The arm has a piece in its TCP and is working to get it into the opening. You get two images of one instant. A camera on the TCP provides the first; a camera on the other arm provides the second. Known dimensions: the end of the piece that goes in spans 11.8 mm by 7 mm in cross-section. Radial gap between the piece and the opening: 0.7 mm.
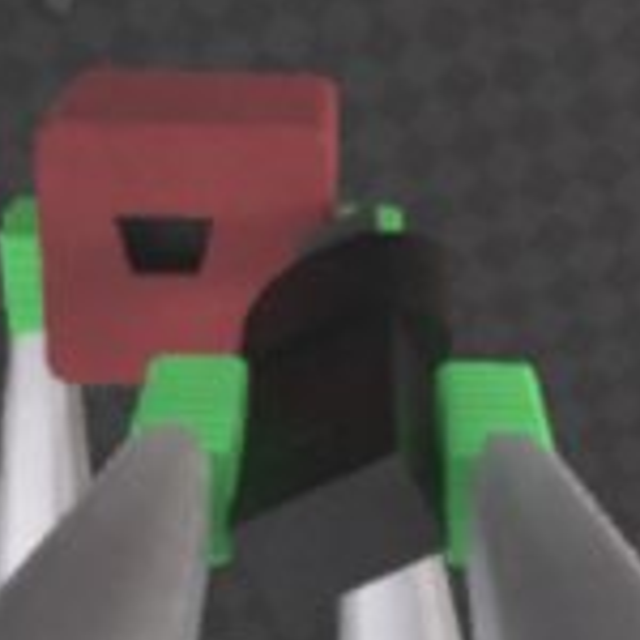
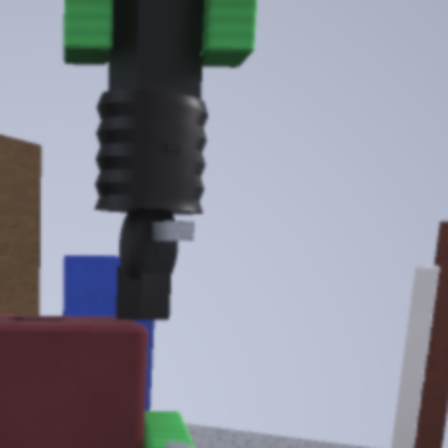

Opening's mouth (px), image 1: (164, 245)
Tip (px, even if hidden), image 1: (347, 240)
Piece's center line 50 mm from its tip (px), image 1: (342, 393)
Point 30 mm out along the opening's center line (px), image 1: (135, 327)
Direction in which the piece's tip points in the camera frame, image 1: [-0.01, -0.41, 0.91]
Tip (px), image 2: (145, 319)
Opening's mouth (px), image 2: (37, 319)
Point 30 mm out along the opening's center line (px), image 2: (38, 178)
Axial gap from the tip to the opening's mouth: 0.02 cm
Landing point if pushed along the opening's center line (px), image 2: (145, 320)
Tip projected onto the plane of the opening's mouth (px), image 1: (347, 239)

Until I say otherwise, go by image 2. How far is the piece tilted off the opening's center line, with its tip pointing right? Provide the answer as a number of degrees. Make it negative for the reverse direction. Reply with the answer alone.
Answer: 0.1

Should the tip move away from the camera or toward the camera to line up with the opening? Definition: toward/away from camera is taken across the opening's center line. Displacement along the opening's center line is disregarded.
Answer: Toward

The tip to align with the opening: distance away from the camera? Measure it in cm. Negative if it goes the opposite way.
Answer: -0.29

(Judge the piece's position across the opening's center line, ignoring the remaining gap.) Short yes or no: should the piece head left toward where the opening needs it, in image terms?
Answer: Yes

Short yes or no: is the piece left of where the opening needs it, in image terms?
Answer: No

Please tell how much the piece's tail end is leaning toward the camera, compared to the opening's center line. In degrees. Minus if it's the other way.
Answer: 0.6

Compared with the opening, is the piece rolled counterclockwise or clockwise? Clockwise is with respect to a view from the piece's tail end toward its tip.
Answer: Counterclockwise

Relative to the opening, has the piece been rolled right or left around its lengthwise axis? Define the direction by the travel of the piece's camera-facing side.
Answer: Right

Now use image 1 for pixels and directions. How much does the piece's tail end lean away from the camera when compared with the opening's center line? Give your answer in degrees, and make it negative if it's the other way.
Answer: 0.6

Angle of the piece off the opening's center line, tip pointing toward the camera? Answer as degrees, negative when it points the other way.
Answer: 0.6

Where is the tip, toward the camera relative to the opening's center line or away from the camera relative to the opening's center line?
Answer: Toward

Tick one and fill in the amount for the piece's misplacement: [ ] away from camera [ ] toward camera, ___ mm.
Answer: Toward camera, 5.9 mm
